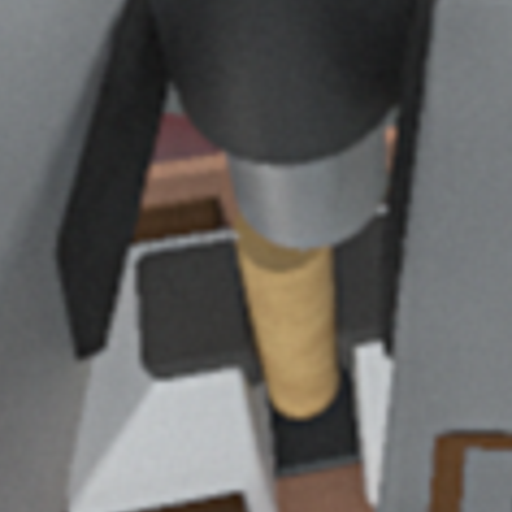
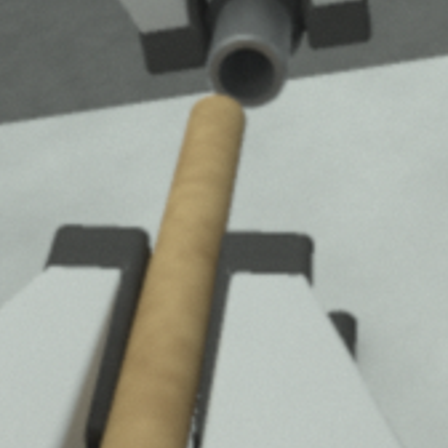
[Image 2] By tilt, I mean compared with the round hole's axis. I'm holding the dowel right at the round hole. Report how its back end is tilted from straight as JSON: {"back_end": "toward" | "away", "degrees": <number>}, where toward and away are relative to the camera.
{"back_end": "away", "degrees": 7}
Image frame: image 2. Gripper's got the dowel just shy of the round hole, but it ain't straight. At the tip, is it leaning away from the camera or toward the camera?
Toward
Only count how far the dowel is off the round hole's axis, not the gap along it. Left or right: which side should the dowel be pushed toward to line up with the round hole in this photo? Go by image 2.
right
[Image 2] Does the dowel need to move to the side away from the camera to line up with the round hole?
No
